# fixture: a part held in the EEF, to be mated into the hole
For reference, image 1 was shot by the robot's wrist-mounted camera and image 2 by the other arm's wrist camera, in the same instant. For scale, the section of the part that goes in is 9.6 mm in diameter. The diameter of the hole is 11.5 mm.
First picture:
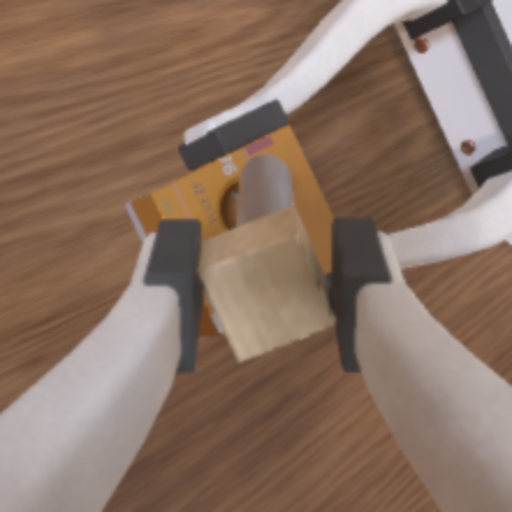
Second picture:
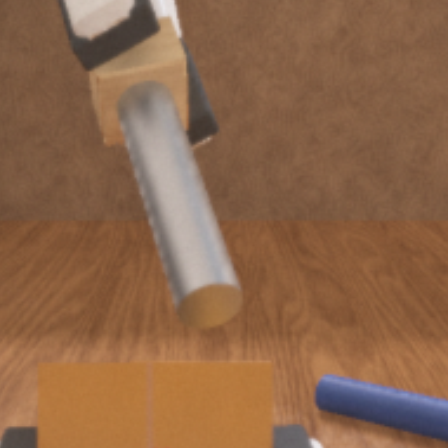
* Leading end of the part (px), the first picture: [265, 179]
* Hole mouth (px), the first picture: [249, 209]
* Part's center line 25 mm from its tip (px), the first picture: [266, 224]
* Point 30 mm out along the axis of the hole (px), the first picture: [319, 189]
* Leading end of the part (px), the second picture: [210, 306]
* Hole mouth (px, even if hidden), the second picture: [180, 371]
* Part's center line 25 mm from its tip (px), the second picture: [170, 182]
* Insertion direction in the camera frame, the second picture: [0.01, 1.00, -0.03]
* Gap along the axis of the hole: 9 mm
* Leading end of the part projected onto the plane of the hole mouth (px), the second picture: [210, 370]
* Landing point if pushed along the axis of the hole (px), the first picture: [246, 185]
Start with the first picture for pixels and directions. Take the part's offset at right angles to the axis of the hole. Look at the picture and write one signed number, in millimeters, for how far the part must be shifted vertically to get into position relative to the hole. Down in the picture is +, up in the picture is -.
+4 mm
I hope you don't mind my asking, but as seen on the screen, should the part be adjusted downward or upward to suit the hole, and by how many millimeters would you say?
Downward, 4 mm
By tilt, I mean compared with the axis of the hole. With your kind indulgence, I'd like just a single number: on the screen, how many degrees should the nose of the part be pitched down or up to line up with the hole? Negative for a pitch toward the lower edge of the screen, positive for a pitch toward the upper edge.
-16.8°
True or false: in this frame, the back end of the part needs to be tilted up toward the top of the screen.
True
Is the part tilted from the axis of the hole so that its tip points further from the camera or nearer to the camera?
Further
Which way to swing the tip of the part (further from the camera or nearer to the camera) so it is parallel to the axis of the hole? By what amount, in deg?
29.5° nearer
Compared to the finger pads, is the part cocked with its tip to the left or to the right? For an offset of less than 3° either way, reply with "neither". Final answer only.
neither
